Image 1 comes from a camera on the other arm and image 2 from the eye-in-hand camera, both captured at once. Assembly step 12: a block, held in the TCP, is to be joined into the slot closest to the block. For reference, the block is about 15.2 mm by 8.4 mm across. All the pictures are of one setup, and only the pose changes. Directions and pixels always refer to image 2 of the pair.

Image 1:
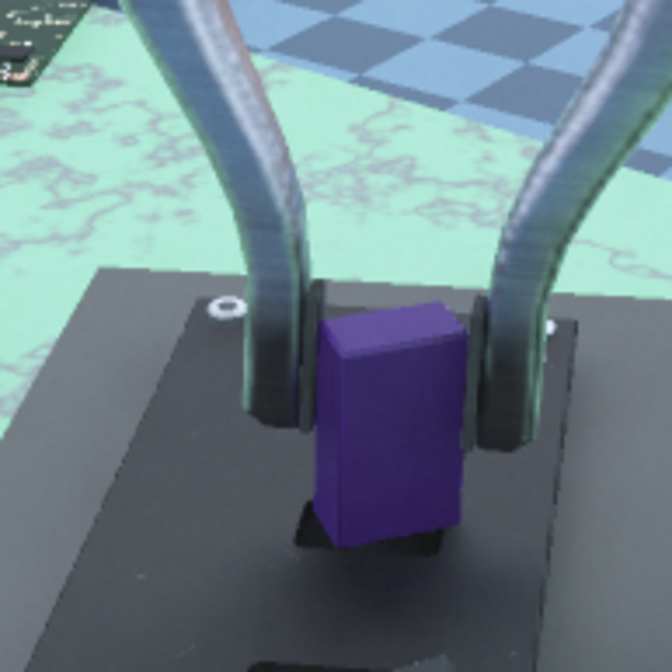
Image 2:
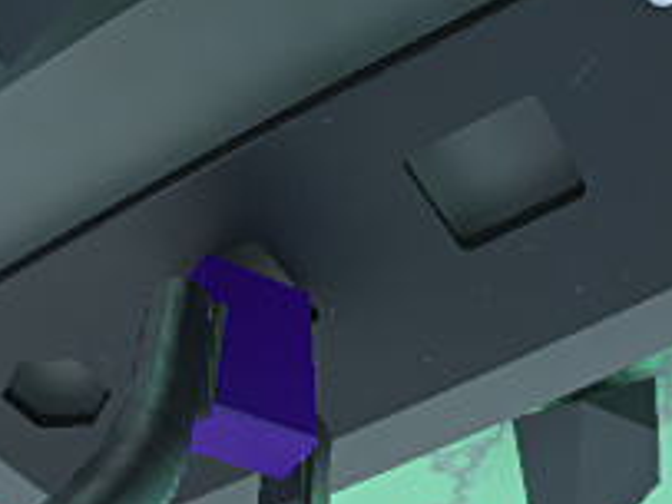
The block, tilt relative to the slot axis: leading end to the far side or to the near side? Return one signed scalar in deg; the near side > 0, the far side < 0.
-2

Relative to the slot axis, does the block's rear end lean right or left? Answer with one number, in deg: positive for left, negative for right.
1

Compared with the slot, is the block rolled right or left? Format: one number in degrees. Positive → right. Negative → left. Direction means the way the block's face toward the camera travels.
-29

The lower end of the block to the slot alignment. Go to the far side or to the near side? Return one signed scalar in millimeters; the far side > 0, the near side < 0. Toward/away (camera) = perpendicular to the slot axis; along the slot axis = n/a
1

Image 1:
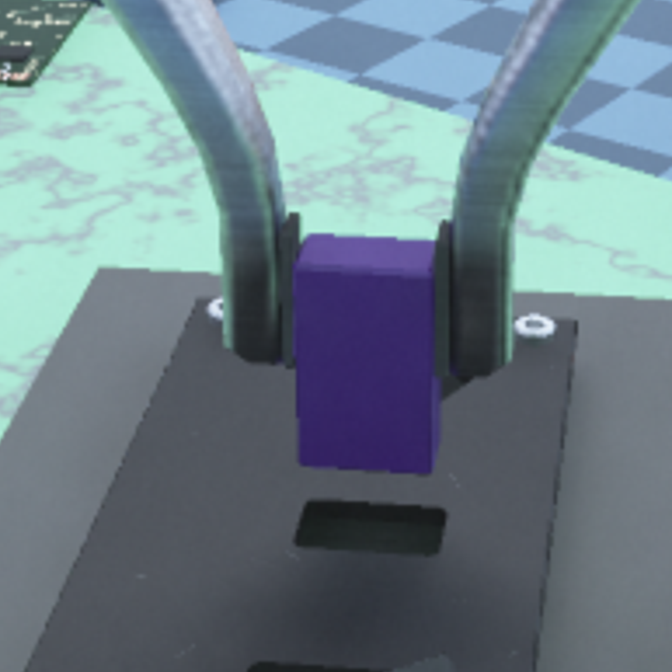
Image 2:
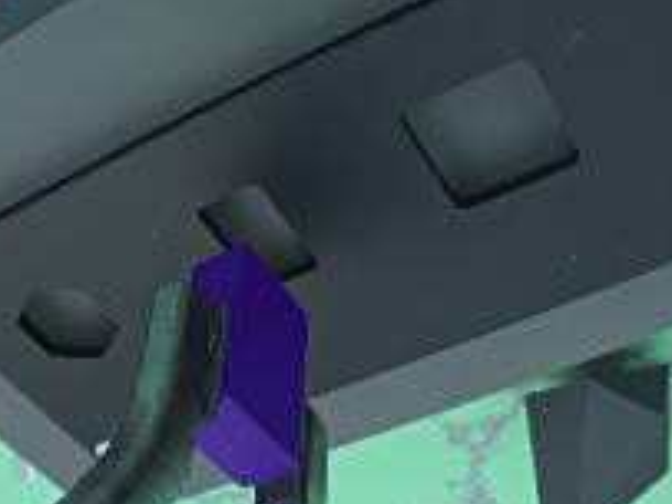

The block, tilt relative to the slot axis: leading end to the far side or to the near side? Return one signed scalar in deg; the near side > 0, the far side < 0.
0

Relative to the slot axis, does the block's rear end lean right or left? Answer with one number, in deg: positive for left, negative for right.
0

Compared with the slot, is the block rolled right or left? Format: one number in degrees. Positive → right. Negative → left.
0

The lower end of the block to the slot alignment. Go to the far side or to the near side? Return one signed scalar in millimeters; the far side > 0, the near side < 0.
0

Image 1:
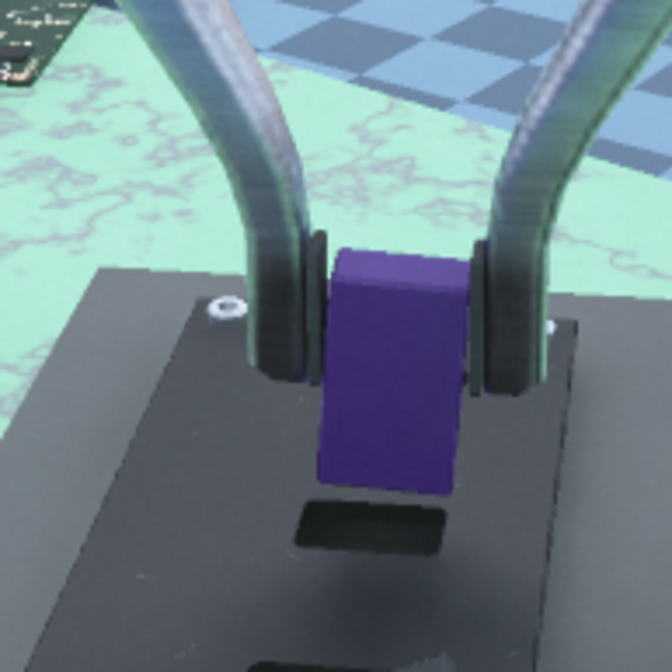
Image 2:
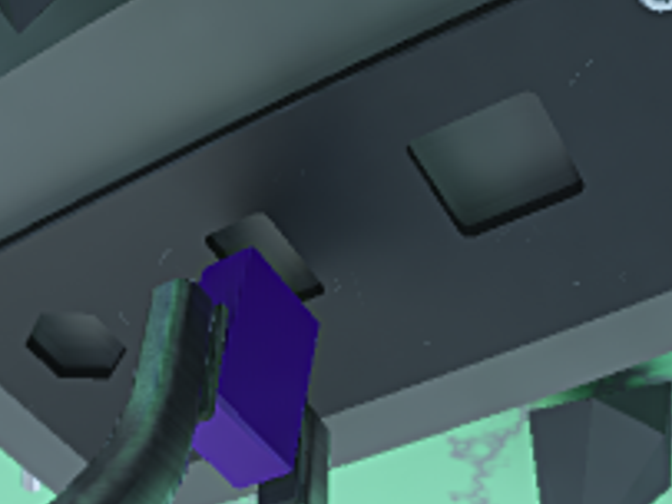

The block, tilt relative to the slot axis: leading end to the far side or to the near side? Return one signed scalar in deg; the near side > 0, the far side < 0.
-2

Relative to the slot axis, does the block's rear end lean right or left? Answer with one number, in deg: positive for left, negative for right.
5

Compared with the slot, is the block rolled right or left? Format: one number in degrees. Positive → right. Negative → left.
-3

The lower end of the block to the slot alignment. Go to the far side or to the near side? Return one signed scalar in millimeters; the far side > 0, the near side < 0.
3

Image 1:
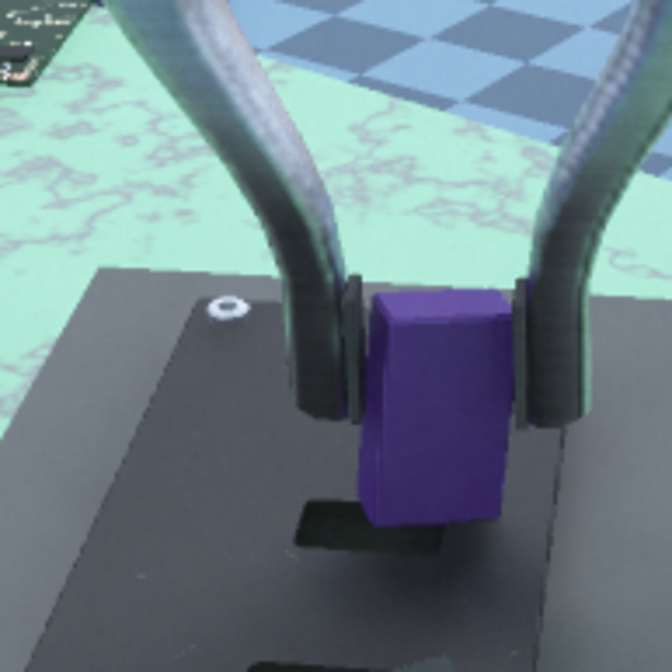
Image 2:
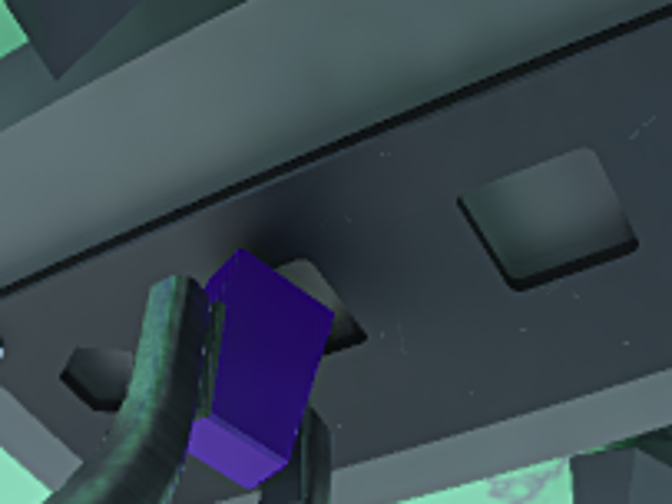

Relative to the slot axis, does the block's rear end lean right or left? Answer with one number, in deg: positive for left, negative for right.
7

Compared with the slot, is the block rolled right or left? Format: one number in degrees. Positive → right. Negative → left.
-23

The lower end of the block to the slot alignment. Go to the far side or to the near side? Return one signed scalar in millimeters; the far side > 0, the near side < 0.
4

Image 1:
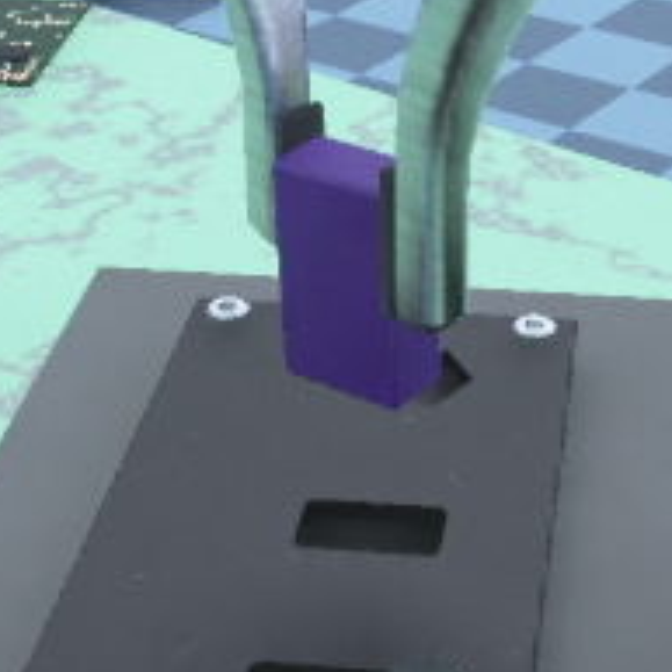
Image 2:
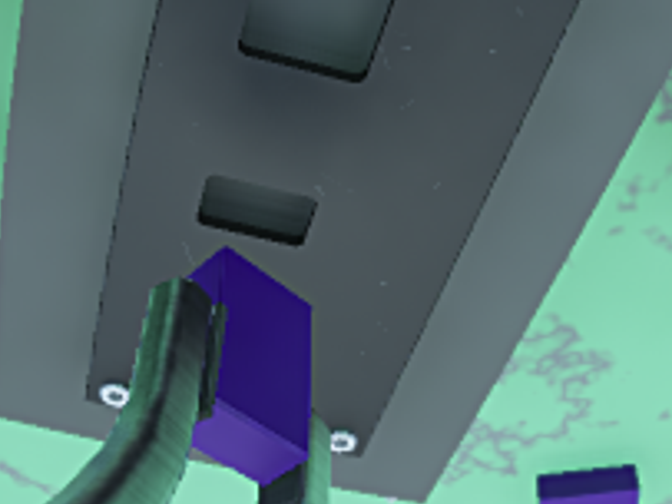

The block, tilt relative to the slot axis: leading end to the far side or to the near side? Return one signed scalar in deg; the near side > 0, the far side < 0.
-1

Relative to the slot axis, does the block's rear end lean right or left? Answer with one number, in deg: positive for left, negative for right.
-2

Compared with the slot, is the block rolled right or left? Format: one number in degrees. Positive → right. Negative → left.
29

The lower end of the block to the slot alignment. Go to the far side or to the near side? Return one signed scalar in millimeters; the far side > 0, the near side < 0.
6
